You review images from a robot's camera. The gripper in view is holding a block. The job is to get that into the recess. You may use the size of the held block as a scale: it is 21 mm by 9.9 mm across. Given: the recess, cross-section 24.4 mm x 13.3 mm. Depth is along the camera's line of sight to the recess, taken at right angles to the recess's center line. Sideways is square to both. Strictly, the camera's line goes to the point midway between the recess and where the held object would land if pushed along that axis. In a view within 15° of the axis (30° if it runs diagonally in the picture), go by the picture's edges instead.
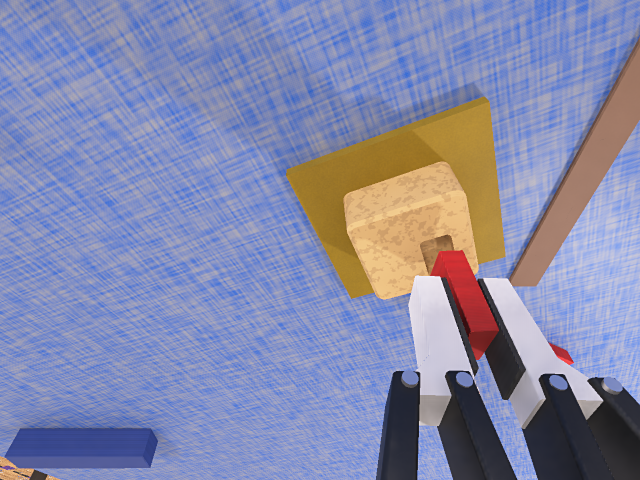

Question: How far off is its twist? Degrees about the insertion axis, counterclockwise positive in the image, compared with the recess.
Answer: -23
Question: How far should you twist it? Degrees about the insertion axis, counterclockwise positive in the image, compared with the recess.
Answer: +23
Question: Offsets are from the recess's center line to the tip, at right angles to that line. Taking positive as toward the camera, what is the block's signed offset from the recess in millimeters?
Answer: +2.0 mm
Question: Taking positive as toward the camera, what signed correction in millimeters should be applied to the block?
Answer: -2.0 mm
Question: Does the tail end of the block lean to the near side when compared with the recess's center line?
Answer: no
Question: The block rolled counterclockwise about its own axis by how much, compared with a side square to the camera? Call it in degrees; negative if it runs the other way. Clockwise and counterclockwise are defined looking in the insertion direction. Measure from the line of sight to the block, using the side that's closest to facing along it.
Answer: -28
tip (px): (444, 267)
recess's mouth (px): (439, 257)
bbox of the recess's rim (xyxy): [418, 233, 459, 279]
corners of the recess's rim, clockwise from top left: (418, 242), (450, 233), (459, 271), (430, 279)
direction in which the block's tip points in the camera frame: [-0.07, -0.71, 0.70]
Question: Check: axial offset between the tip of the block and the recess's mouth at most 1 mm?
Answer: no
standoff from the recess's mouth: 7.9 mm
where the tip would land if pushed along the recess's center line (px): (439, 254)
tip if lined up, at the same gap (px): (444, 270)
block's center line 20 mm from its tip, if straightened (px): (458, 305)
